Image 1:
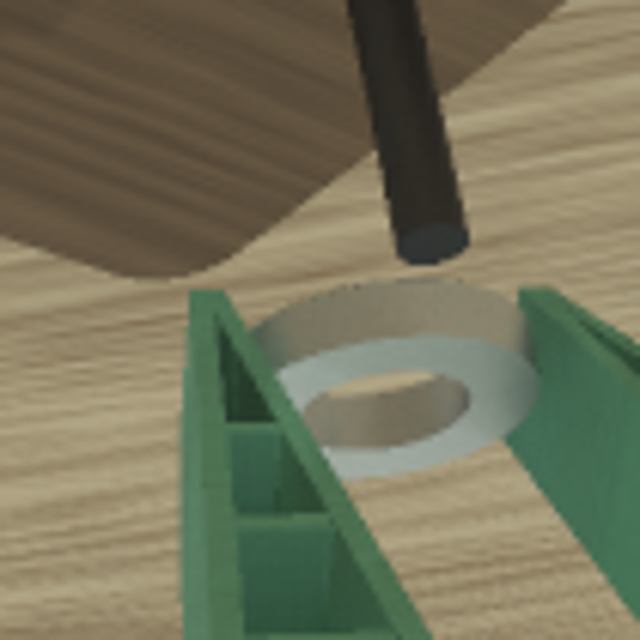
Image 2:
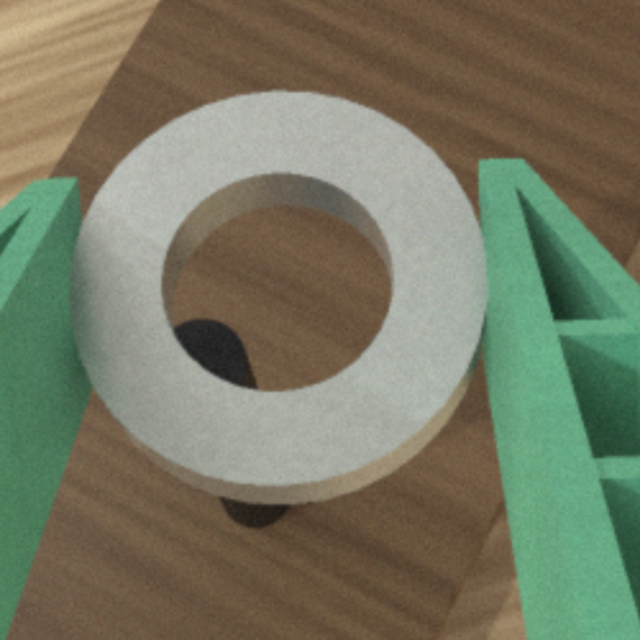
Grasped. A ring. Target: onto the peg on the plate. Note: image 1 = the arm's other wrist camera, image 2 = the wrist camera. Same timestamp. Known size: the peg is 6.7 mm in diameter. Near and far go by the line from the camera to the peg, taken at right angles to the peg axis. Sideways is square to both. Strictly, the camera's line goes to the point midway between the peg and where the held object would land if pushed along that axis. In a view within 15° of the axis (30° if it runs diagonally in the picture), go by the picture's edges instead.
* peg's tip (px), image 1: (432, 245)
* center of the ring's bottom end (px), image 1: (376, 356)
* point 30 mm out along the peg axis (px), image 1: (488, 562)
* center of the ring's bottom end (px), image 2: (283, 308)
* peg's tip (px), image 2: (200, 363)
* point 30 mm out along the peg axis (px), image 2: (134, 210)
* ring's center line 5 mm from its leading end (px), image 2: (277, 281)
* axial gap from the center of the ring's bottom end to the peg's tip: 10.8 mm
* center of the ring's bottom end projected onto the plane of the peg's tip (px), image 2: (294, 354)
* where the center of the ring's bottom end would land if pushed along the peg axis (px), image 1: (358, 248)

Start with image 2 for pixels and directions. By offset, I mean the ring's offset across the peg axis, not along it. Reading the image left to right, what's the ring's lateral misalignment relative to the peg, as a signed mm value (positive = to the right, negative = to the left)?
+6.5 mm

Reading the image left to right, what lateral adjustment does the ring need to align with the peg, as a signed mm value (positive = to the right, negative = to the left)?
-6.5 mm

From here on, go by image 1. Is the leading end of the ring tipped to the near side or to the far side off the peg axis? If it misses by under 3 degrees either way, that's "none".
none
